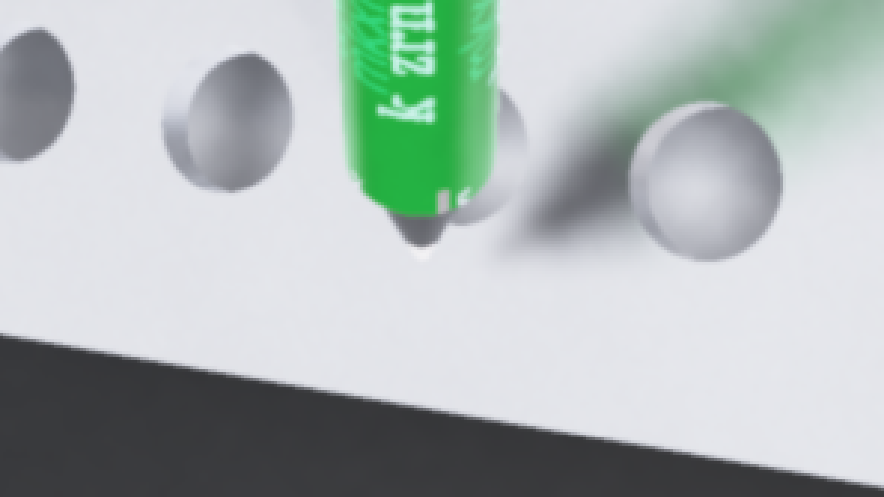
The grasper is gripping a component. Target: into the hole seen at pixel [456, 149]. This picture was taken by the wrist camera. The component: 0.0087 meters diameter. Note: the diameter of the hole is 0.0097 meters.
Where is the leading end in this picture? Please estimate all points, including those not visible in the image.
(421, 253)
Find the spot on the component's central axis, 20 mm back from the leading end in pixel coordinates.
(419, 82)
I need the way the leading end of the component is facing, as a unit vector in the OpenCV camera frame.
[0.02, 0.60, 0.80]
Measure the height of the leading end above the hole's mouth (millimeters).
6.8 mm
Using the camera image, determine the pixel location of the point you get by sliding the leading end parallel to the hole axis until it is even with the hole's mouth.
(461, 256)
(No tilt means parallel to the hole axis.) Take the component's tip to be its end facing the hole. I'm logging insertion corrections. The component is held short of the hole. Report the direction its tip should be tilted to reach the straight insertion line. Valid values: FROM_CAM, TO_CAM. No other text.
TO_CAM
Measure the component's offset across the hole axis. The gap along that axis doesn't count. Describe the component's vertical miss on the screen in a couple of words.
Too far down
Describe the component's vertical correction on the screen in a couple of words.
Move it up
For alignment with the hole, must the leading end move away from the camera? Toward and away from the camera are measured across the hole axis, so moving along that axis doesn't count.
Yes
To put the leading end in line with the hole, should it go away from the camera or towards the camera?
Away
